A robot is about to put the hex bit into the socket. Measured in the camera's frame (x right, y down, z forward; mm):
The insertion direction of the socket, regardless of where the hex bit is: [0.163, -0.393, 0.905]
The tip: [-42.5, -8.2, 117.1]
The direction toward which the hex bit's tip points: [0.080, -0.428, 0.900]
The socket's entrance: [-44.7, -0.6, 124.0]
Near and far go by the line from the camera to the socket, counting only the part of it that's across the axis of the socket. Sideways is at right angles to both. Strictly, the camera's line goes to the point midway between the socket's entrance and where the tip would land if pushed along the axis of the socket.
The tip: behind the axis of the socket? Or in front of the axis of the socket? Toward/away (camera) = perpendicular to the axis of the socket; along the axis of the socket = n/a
In front

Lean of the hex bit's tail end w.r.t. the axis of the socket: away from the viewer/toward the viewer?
Toward

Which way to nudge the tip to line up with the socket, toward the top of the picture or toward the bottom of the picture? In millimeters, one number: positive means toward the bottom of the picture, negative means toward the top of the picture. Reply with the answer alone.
6.3

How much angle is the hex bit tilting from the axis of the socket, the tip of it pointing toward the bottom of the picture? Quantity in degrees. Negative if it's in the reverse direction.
-4
